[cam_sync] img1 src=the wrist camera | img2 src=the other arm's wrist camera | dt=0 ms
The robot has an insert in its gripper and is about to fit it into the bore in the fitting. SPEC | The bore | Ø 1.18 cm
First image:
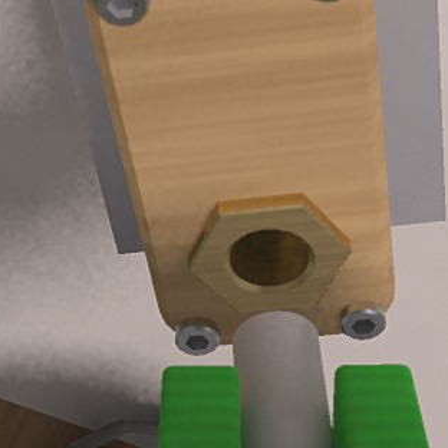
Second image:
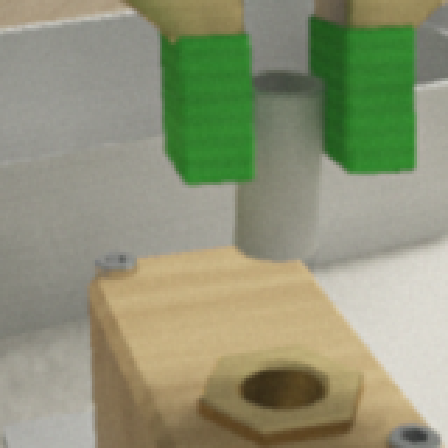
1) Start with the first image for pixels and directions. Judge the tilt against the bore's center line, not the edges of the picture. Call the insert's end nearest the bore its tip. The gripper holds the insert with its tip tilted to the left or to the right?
The tip is tilted to the left.
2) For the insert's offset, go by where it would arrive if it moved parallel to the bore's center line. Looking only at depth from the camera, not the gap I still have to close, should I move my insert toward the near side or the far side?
Toward the far side.
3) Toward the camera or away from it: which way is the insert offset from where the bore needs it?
Toward
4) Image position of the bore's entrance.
x=269, y=262
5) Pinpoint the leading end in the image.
x=275, y=340
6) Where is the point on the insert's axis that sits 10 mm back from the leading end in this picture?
x=282, y=406
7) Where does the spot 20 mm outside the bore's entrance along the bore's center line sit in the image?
x=276, y=376
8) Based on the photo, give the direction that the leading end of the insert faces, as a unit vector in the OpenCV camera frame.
[-0.04, -0.56, 0.83]
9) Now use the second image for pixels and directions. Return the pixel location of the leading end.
x=275, y=244
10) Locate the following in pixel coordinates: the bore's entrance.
x=282, y=384
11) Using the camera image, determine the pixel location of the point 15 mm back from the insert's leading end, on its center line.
x=280, y=139
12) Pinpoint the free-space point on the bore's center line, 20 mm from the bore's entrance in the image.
x=283, y=250
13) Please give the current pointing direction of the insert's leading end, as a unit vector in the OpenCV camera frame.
[-0.03, 0.92, 0.39]
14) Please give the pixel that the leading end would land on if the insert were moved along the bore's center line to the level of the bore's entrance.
x=274, y=366
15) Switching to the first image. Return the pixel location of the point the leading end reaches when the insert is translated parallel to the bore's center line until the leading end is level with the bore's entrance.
x=269, y=236
